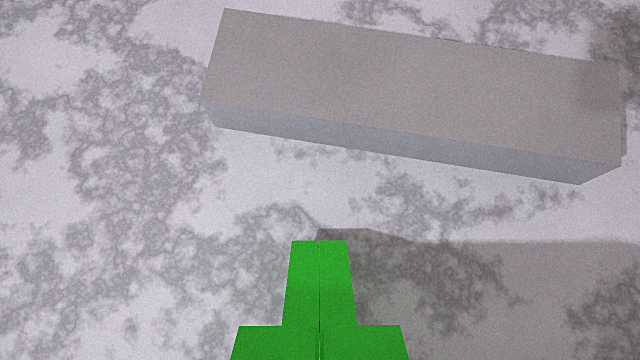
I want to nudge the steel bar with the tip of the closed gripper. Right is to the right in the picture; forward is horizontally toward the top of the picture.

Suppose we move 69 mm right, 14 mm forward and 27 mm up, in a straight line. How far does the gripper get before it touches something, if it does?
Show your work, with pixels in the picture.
Path of the gripper's tip: [319, 259] to [525, 209]
Height above the table: 8 mm to 35 mm
Nothing is in the way.
Answer: All the way

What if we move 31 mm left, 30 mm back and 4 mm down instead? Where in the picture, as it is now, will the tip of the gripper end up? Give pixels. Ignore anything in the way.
[235, 341]

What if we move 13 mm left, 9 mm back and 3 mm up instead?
[283, 283]
